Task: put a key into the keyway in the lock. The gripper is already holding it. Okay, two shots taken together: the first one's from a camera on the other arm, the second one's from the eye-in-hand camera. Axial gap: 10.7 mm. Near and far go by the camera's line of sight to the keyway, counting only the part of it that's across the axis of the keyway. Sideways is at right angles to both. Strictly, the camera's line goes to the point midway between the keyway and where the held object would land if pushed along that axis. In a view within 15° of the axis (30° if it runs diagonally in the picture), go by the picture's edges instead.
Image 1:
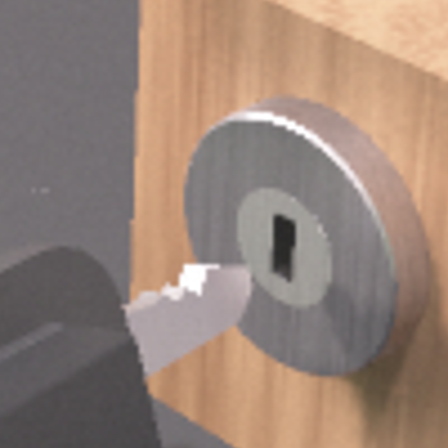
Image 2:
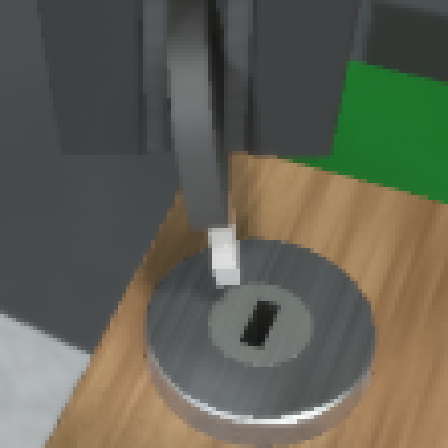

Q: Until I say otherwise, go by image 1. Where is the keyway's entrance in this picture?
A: (283, 247)

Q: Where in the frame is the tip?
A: (240, 276)

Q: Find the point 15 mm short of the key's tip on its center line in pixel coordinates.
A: (146, 331)

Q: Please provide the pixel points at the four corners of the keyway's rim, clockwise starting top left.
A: (274, 211), (296, 222), (292, 283), (270, 271)

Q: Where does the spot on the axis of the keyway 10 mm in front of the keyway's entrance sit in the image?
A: (217, 282)

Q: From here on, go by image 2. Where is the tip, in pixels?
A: (228, 278)

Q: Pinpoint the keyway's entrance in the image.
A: (260, 323)

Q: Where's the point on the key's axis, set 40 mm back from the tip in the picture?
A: (192, 31)

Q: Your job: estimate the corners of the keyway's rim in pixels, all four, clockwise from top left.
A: (258, 298), (280, 305), (261, 349), (239, 342)

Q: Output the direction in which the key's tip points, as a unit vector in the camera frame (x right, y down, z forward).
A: [0.15, 0.66, 0.74]

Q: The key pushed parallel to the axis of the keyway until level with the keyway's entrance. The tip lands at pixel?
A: (226, 332)

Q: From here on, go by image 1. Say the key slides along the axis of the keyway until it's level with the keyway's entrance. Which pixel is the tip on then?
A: (311, 238)

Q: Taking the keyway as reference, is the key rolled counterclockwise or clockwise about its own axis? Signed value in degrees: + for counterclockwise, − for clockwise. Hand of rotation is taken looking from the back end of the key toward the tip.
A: 20.3

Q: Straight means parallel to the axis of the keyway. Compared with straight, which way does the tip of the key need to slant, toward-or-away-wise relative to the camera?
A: Toward the camera

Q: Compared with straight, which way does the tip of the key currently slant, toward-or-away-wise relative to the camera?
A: Away from the camera

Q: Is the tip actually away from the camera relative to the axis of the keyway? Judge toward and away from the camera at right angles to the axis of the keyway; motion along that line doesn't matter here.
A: No
